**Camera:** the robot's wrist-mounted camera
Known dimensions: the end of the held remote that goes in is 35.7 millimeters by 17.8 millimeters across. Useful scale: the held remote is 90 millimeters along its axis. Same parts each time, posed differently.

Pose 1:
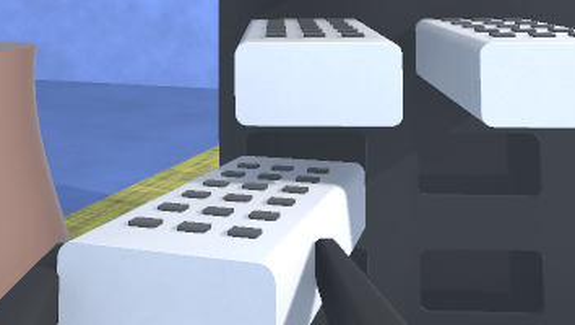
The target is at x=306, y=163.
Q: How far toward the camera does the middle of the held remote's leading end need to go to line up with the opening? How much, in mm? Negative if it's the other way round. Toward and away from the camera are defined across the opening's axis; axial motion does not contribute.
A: 1

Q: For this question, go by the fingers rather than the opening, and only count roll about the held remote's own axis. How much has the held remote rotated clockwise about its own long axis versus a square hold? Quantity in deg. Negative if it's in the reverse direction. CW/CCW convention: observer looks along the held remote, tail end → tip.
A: 1.4

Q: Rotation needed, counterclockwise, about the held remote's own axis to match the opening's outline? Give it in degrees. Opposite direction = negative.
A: 0.0

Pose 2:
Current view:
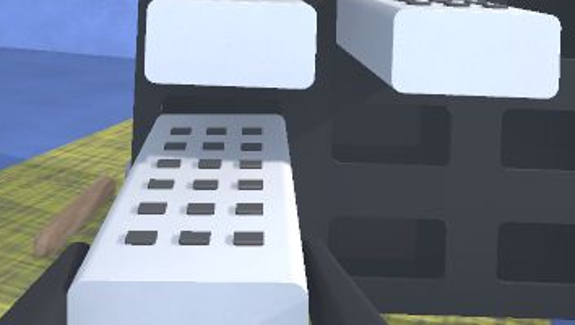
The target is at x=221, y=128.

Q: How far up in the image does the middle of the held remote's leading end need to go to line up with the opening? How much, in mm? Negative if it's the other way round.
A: 0

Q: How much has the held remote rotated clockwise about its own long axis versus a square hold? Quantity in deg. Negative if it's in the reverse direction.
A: -0.1

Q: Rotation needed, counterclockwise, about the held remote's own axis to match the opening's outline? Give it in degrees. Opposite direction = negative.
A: -2.9

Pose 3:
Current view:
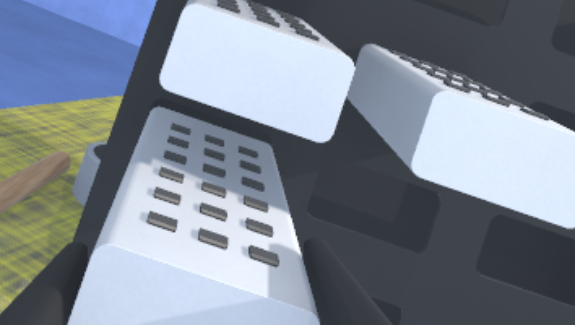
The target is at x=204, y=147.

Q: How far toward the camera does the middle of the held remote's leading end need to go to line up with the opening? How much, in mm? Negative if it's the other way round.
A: 0

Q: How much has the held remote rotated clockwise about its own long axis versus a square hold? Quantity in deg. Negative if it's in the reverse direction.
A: 19.6

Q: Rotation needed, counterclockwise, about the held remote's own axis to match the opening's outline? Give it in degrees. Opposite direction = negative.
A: 0.0

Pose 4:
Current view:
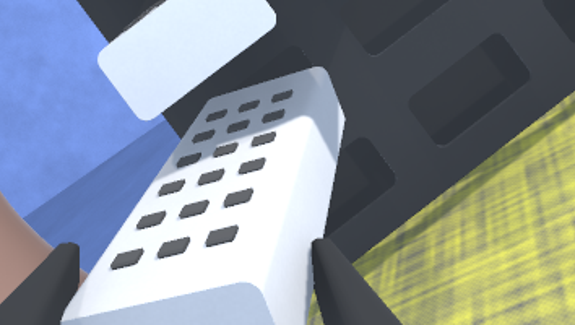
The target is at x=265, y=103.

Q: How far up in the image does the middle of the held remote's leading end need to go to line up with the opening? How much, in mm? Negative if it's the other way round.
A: -2

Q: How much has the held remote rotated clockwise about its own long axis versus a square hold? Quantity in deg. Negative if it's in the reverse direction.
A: -21.7

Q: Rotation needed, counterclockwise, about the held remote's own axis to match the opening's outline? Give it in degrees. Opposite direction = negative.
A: 16.2

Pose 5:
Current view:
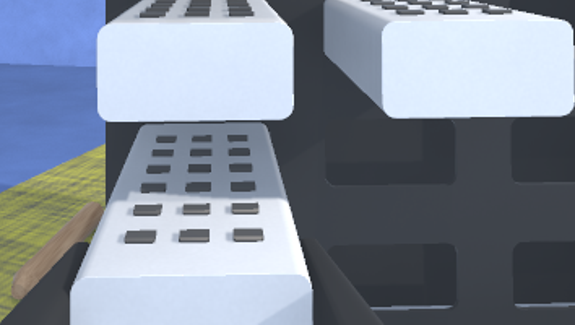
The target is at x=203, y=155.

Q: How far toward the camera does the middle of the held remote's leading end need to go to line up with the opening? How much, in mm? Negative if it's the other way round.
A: 0

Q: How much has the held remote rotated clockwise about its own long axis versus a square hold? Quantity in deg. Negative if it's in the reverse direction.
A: 0.0

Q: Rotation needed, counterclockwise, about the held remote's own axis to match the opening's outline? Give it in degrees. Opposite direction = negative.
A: 0.0

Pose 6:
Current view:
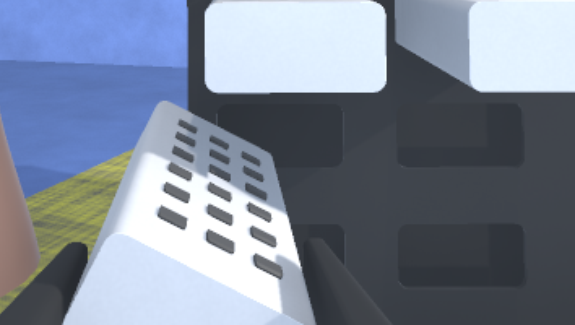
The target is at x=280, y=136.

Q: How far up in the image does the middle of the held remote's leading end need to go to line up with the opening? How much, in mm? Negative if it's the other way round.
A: 3

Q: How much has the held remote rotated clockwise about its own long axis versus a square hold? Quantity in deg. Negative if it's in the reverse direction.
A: 27.7

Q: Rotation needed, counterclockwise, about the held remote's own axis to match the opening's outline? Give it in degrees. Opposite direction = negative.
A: 27.7

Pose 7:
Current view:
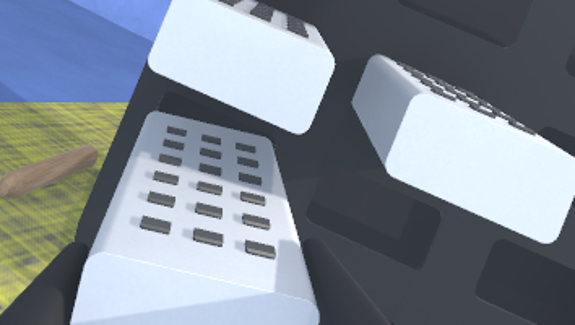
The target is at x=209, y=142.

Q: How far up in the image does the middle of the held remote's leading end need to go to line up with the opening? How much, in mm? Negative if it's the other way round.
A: 0

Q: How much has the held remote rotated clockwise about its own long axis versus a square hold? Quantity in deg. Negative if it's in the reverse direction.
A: 14.1

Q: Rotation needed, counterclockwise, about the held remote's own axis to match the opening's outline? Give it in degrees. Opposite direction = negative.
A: -9.1

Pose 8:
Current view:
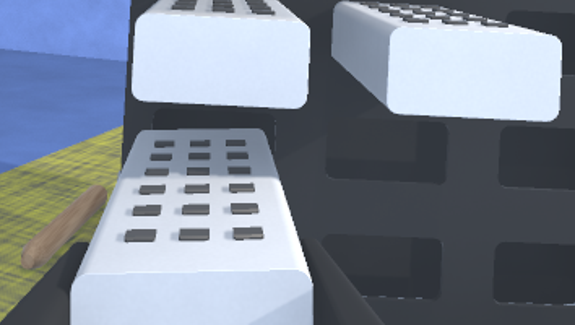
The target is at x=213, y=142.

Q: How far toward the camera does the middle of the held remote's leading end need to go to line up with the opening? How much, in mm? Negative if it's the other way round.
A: 1

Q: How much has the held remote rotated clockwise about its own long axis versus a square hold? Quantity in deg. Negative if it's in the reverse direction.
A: 0.0

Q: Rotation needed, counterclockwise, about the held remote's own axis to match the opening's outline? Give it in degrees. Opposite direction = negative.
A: -3.6
